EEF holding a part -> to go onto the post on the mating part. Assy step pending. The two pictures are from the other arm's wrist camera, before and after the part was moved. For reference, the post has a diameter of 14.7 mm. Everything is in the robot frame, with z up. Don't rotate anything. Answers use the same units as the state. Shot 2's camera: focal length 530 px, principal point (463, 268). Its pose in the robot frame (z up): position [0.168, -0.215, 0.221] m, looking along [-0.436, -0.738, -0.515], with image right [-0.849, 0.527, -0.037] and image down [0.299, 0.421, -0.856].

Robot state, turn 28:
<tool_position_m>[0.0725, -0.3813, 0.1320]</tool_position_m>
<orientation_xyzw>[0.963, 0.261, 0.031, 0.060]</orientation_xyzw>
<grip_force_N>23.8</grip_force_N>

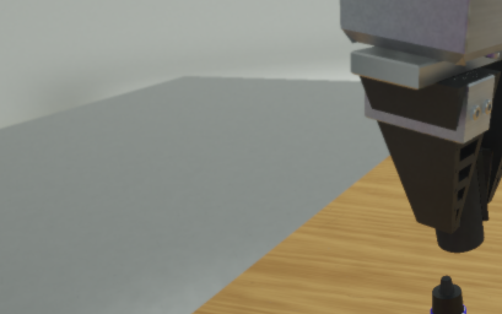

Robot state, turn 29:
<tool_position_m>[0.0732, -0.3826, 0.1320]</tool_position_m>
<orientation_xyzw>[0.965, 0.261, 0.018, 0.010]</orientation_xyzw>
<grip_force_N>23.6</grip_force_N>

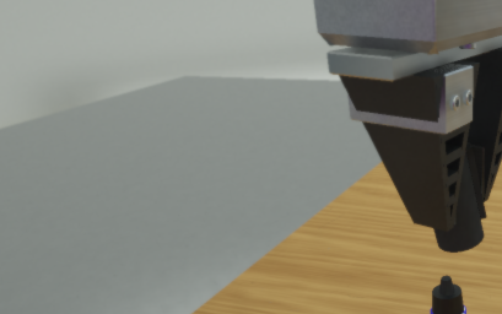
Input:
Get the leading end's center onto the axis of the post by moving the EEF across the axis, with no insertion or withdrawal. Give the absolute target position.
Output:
[0.0777, -0.3895, 0.1320]
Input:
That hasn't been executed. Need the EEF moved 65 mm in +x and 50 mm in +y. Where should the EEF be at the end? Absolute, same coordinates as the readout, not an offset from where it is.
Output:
[0.1382, -0.3326, 0.1320]
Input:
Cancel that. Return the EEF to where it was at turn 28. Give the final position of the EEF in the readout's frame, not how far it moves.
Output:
[0.0725, -0.3813, 0.1320]
